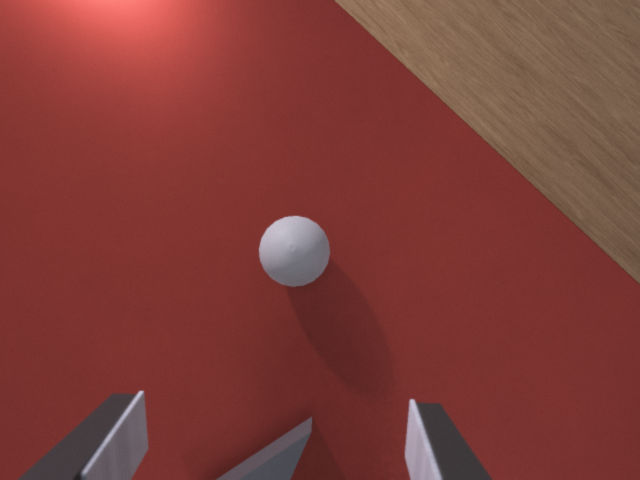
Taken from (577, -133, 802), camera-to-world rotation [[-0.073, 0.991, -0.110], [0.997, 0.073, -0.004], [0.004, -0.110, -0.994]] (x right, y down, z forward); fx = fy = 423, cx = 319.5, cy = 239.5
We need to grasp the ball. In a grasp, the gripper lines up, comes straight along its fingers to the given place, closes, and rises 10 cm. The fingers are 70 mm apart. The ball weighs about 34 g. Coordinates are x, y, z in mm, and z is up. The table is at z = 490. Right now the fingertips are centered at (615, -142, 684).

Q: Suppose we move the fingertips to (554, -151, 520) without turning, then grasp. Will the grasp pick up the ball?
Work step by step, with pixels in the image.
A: Open fingertips: (241, 248) and (346, 251)
Their height above the table: 30 mm
Way in: clear.
The fingers overlap it by 18 mm from their tips.
Width at the pads: 45 mm
Once gripped, the pads press on it about 10° from head-on.
Weight: about 34 g
Center of mass: (294, 251)
The pads can hold that.
Answer: Yes.

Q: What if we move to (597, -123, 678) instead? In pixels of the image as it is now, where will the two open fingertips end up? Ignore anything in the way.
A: (224, 354) and (469, 361)

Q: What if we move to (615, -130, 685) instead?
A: (188, 424) and (451, 432)

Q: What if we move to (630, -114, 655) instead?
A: (260, 449) and (471, 455)
